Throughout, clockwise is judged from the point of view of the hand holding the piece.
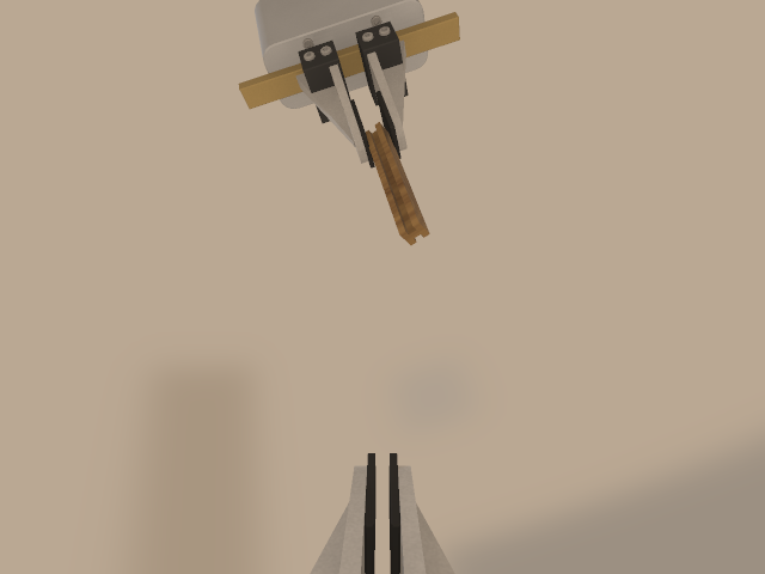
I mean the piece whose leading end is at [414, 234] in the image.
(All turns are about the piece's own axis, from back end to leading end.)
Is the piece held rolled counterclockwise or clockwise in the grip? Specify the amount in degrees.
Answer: clockwise, 22.0°

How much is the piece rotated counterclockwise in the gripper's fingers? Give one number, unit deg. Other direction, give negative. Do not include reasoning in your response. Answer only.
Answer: -22.0
